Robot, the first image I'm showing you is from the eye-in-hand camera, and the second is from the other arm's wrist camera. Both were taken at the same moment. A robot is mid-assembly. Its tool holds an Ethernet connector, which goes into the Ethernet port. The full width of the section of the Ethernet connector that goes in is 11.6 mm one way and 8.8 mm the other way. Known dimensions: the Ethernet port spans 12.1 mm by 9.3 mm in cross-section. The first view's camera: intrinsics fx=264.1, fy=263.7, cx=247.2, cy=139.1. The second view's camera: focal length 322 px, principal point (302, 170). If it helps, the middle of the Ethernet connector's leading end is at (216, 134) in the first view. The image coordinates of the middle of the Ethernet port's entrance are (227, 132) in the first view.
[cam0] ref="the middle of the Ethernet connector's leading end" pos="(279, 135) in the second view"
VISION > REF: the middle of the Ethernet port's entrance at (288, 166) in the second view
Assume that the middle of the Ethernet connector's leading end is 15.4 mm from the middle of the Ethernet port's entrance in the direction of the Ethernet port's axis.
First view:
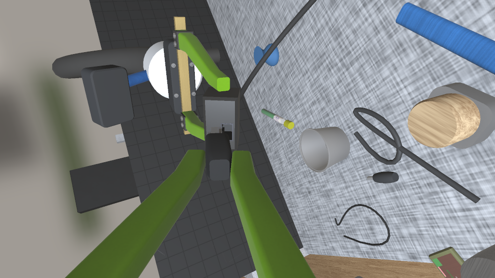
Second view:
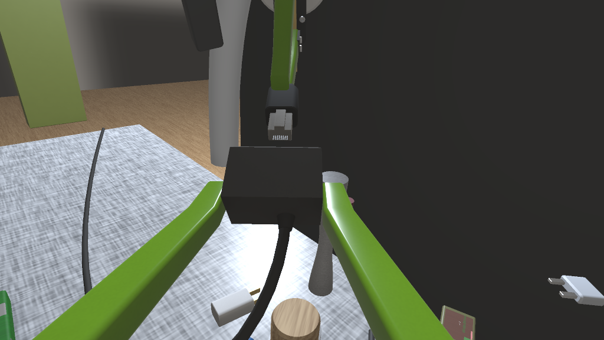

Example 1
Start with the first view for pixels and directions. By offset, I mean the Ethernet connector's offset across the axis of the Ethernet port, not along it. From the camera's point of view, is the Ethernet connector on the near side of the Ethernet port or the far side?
The near side.
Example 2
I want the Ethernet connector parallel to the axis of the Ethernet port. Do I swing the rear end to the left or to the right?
left
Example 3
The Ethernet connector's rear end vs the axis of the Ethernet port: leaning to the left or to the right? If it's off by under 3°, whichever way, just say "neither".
right
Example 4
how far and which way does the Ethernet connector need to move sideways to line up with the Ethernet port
6.4 mm right
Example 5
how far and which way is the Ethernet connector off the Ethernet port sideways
6.4 mm left
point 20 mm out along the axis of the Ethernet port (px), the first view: (223, 145)
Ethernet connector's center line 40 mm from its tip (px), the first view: (219, 167)
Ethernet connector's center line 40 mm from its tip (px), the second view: (284, 93)
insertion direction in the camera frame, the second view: [-0.02, 0.81, -0.58]
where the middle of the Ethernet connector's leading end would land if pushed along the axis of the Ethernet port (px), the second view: (277, 159)
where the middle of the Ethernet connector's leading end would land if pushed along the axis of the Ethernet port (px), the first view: (219, 125)
